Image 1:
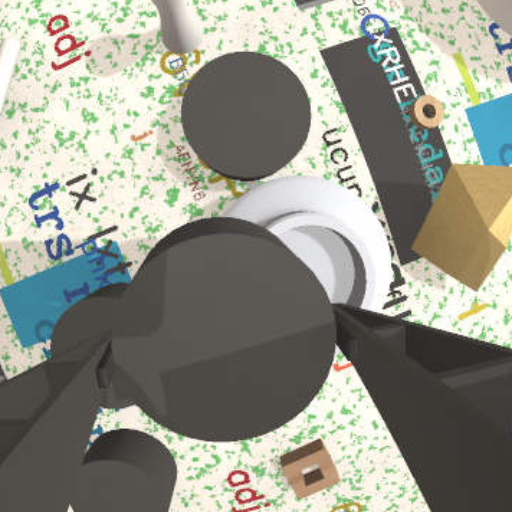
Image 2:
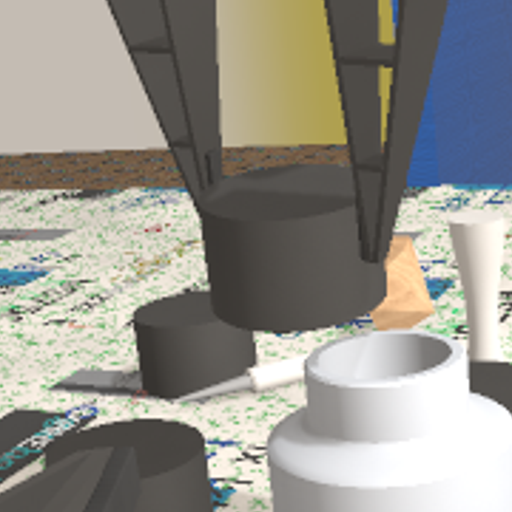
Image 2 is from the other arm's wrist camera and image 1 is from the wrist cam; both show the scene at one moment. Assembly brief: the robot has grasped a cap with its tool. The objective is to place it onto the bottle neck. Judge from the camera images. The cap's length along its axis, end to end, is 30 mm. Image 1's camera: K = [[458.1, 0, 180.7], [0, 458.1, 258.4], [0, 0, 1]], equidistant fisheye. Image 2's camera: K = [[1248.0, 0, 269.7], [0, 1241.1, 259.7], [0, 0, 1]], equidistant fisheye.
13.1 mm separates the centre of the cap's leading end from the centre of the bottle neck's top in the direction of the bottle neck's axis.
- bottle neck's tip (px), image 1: (310, 284)
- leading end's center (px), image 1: (220, 304)
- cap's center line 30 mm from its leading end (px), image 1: (225, 346)
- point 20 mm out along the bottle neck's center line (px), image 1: (321, 298)
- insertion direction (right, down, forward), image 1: [0.13, -0.13, 0.98]
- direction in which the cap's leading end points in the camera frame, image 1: [0.05, -0.20, 0.98]
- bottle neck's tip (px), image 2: (384, 355)
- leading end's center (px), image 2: (299, 297)
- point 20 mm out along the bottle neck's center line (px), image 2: (378, 281)
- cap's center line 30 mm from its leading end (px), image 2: (288, 191)
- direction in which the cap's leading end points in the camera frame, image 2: [0.10, 0.93, 0.35]
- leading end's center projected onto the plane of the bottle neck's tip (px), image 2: (303, 342)
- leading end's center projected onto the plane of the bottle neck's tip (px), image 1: (222, 294)

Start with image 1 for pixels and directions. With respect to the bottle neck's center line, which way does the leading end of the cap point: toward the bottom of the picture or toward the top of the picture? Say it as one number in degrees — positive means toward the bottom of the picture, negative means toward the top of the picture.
-4

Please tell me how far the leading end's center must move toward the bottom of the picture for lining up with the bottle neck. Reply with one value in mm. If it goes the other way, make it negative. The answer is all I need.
-3.7

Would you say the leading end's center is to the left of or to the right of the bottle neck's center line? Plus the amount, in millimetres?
left, 26.4 mm

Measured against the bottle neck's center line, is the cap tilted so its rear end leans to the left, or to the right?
right

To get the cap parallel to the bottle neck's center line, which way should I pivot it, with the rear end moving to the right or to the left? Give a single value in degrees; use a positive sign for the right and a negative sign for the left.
-4
